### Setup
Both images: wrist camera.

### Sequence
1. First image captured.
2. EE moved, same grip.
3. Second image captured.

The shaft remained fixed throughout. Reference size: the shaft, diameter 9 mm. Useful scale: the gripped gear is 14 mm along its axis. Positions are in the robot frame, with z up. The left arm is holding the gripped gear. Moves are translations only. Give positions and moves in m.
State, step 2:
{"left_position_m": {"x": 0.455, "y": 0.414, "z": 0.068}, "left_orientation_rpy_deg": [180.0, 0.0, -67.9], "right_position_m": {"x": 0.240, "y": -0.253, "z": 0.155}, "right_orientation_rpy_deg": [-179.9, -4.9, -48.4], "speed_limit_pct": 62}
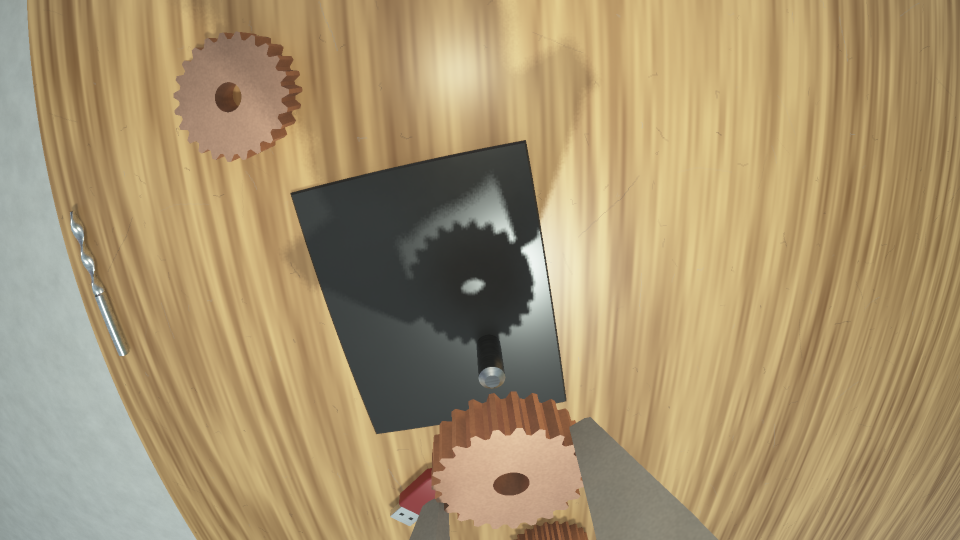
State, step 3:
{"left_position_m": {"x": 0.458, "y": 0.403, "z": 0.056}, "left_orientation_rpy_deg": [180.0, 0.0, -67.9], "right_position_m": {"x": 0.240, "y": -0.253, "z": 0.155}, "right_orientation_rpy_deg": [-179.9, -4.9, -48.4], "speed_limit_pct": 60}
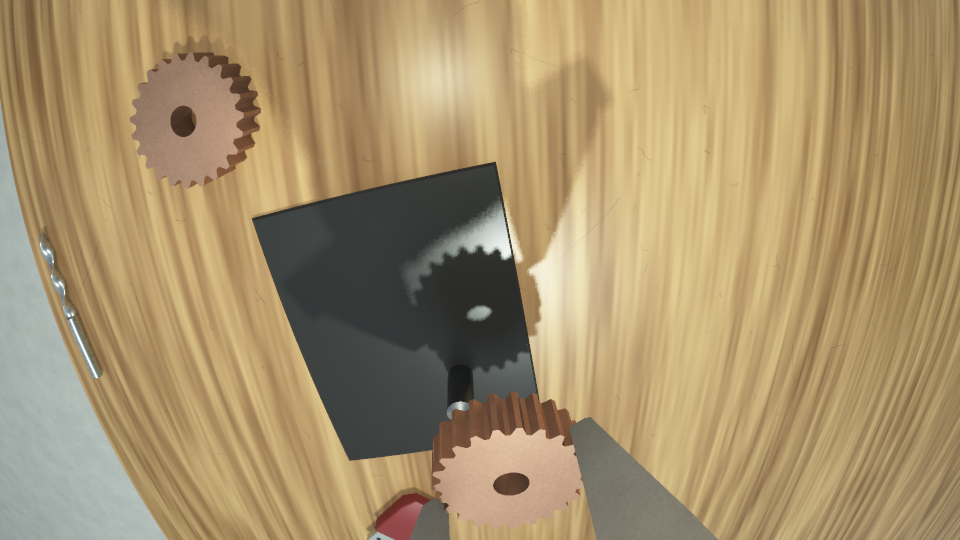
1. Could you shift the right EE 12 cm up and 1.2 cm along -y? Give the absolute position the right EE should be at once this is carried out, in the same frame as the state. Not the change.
{"x": 0.240, "y": -0.265, "z": 0.275}
